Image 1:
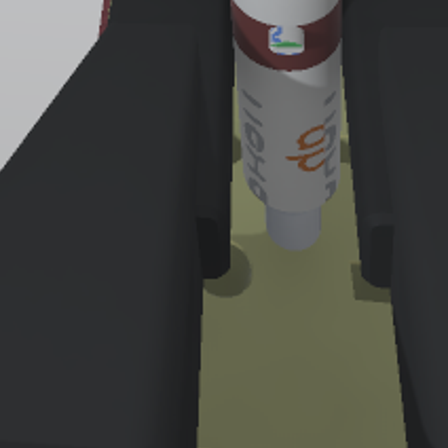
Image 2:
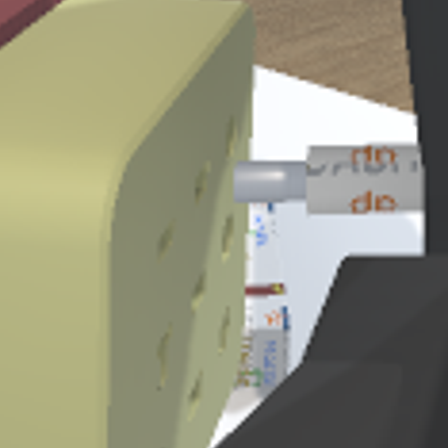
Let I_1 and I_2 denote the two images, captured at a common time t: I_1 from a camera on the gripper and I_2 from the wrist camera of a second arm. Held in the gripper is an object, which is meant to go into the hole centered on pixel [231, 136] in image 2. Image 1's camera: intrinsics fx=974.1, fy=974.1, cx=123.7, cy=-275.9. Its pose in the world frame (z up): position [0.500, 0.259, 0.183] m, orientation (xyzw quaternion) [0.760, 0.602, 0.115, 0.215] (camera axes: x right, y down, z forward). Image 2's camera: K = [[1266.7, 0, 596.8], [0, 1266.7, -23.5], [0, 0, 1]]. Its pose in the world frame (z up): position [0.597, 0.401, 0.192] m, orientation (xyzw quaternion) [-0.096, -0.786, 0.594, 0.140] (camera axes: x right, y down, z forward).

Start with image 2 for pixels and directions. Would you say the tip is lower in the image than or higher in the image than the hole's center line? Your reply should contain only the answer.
lower

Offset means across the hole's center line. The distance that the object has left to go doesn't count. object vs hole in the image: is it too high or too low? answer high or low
low

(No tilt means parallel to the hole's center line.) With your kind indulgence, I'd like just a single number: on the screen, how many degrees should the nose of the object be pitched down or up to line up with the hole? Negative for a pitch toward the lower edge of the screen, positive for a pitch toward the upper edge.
+6°

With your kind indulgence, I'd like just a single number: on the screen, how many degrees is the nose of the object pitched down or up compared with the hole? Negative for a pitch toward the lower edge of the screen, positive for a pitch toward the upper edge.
-6°

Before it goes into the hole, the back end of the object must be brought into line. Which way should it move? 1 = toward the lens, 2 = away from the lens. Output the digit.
1

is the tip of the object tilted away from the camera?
no

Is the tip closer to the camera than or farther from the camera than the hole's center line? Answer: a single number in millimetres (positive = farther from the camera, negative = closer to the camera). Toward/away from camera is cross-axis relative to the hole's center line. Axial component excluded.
-5

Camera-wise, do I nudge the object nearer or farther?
farther

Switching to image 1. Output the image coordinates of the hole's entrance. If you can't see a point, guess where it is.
(222, 267)

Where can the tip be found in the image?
(293, 225)

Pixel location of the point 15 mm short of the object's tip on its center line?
(289, 124)

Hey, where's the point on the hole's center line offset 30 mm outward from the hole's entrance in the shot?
(251, 33)

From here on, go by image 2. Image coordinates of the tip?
(235, 182)

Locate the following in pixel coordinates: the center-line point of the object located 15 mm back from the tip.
(356, 179)

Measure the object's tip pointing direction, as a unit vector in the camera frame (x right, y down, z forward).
[-0.98, 0.00, -0.18]

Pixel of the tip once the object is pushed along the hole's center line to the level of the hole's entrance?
(217, 181)

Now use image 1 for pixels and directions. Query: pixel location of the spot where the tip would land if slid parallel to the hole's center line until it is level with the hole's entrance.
(290, 240)

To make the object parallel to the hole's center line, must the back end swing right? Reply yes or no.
yes

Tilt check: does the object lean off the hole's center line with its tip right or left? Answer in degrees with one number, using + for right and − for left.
7

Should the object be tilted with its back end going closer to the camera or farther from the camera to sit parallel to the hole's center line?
farther

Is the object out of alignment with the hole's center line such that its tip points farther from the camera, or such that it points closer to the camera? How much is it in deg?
5 degrees farther
